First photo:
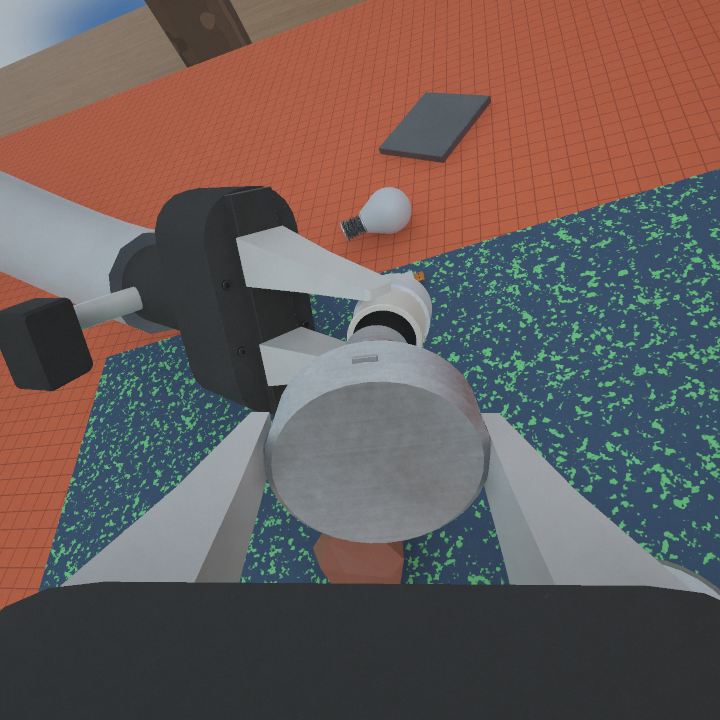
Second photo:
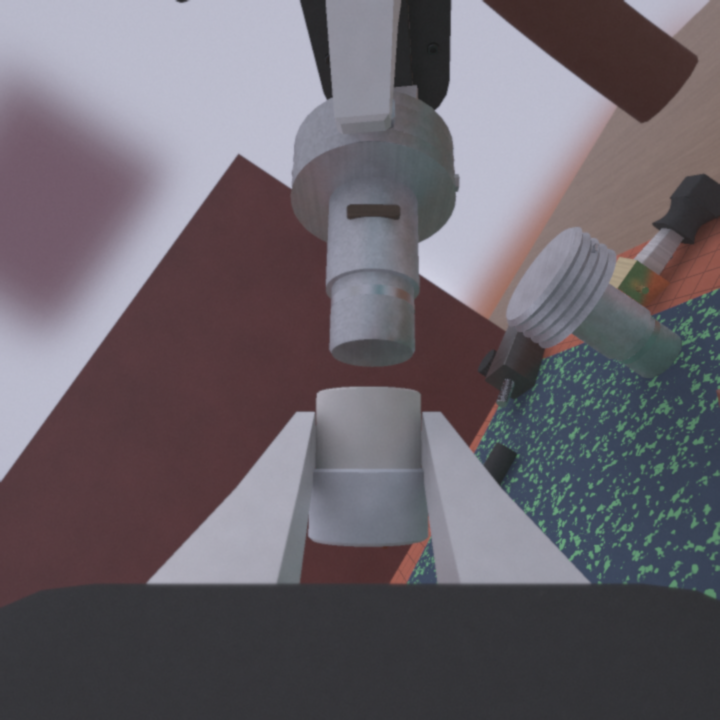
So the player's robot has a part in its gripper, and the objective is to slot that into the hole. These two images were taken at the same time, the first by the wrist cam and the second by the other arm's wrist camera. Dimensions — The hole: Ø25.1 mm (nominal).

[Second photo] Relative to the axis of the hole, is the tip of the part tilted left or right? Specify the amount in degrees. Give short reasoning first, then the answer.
Tip at (372, 353)
50 mm back along its center line: (373, 206)
If it were straight, that would be at (372, 194)
The difference has a component of 1.4 px right
At about 3.19 px/mm, that's 1.4 / 3.19 = 0.4 mm
Its rear end leans asin(0.4 / 50) = 0° that way
So: 0°

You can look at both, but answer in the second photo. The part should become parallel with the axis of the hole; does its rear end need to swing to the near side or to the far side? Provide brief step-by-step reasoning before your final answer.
Tip at (372, 353)
50 mm back along its center line: (373, 206)
If it were straight, that would be at (372, 194)
The difference has a component of 11.0 px to the far side
At about 1.51 px/mm, that's 11.0 / 1.51 = 7.3 mm
Its rear end leans asin(7.3 / 50) = 8° that way, so its tip points to the near side
So: near side

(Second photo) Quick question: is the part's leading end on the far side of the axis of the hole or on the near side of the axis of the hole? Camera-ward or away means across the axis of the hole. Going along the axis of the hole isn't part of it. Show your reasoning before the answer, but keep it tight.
The second photo: tip at (372, 353), hole at (368, 393)
The first photo: tip at (376, 355), hole at (384, 341)
Let g be the gap along the axis, d the offset away from the second photo's camera, and s the offset to the right in the second photo
s ≈ 1.0 mm
In the second photo it looks 11.5 mm out along the axis: 0.99 g - 0.13 d = 11.5
In the first photo it looks -0.9 mm across the axis (right is positive): 0.91 d + 0.41 s = -0.9
Solving: g = 11.4 mm, d = -1.4 mm
So: near side
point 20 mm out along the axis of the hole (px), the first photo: (376, 362)
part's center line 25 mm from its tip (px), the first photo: (376, 385)
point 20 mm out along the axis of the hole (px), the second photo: (368, 326)
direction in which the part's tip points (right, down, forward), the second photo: [-0.01, 0.94, -0.33]
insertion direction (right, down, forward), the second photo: [0.00, 0.98, -0.19]
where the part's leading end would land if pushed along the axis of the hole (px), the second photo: (372, 393)
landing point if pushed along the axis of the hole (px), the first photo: (380, 343)
